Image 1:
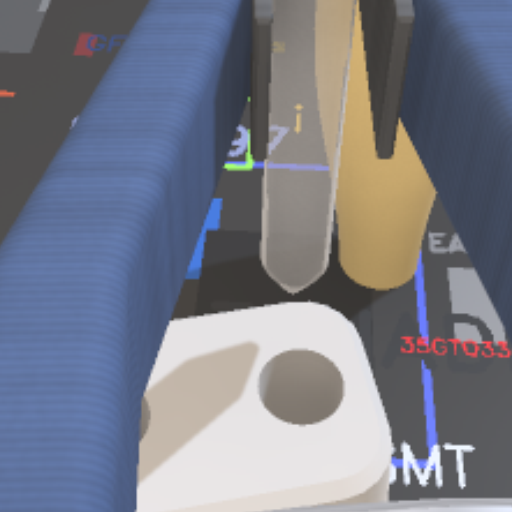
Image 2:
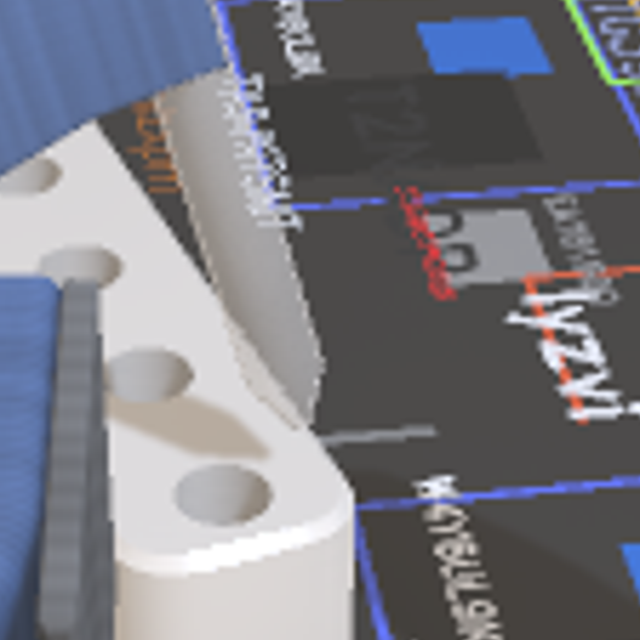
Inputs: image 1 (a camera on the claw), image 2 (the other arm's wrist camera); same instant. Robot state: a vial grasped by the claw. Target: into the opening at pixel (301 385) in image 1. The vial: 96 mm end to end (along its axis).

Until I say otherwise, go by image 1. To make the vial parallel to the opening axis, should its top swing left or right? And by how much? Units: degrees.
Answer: Left, 1 degree
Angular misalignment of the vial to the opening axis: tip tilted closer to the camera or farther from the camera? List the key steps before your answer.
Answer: If it were straight, the vial would be seen about 42° from end-on
It's seen about 28° from end-on
Its top leans 42 - 28 = 14° closer to the camera, so its tip points farther from the camera
So: Farther
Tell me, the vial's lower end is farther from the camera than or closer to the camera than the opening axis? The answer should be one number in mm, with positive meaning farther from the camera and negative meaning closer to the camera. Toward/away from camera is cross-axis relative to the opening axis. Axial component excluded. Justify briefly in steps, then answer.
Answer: Image 1: tip at (292,285), opening at (301,385)
Image 2: tip at (300,424), opening at (223,494)
Let g be the gap along the axis, d the offset away from image 1's camera, and s the offset to the right in image 1
s ≈ -1.8 mm
In image 1 it looks 14.1 mm out along the axis: 0.62 g + 0.79 d + 0.01 s = 14.1
In image 2 it looks 10.3 mm across the axis (right is positive): 0.99 d + 0.11 s = 10.3
Solving: g = 9.3 mm, d = 10.6 mm
So: 10.6
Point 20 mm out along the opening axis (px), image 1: (304,291)
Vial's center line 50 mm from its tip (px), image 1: (306,90)
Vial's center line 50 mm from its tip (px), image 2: (204,117)
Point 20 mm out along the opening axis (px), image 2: (221,373)
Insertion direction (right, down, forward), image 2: [-0.02, 0.86, 0.52]
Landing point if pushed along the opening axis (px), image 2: (300,479)
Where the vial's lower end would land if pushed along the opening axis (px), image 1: (291,327)
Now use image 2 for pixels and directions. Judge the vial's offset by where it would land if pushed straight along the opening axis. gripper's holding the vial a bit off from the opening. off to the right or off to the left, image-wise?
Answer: to the right
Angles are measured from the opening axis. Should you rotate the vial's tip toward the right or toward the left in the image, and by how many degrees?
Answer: Toward the left, 14°
